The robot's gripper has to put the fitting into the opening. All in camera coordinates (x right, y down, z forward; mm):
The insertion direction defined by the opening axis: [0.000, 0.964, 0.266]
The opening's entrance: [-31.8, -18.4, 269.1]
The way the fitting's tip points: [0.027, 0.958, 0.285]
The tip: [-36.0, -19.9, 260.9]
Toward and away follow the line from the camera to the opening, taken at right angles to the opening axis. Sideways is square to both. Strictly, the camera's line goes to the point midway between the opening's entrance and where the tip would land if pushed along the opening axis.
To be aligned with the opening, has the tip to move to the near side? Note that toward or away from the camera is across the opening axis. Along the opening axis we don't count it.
No
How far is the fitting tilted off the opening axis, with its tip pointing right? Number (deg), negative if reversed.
2
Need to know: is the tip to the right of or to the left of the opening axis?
Left
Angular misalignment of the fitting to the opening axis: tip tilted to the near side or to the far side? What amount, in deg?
Far side, 1°
